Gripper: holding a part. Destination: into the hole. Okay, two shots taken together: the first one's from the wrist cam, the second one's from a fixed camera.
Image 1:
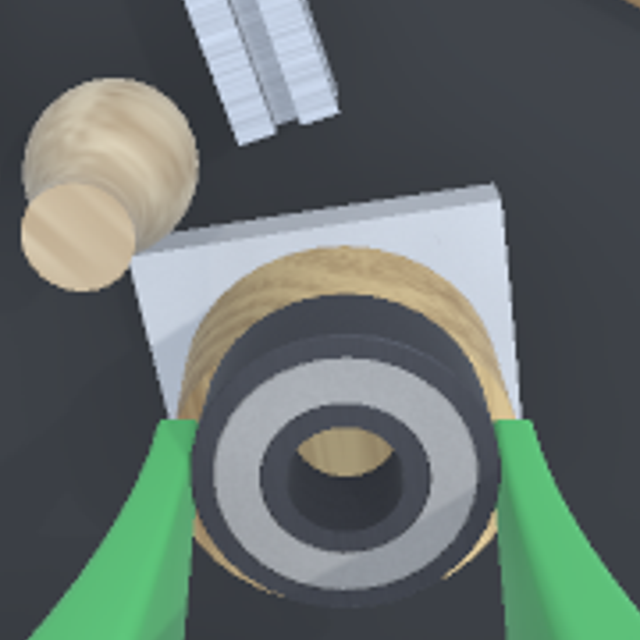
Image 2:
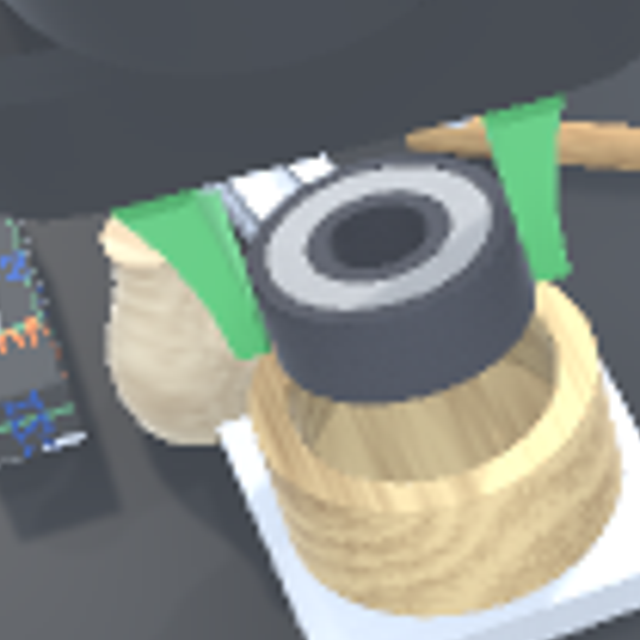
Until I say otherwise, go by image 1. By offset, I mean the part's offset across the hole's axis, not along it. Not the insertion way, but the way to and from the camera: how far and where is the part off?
10 mm too close to the camera
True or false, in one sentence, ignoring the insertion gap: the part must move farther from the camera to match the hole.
True, it must move farther from the camera.
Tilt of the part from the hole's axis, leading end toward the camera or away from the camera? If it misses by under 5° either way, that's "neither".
Away
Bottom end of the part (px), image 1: (345, 428)
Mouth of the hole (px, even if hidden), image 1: (346, 473)
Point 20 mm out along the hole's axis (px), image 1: (351, 559)
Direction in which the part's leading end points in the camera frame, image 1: [0.00, -0.30, 0.95]
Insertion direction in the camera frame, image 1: [-0.03, -0.42, 0.91]
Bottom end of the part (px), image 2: (405, 318)
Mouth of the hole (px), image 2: (423, 381)
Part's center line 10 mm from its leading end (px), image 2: (388, 266)
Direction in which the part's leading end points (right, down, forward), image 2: [0.13, 0.67, 0.73]
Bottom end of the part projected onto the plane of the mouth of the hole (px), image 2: (410, 334)
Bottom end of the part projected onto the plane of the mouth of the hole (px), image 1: (344, 414)
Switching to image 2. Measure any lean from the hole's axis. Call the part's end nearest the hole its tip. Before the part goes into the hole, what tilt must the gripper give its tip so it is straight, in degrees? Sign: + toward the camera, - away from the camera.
-7°
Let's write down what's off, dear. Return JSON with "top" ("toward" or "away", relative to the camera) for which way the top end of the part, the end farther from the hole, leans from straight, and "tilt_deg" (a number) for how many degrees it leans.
{"top": "away", "tilt_deg": 7}
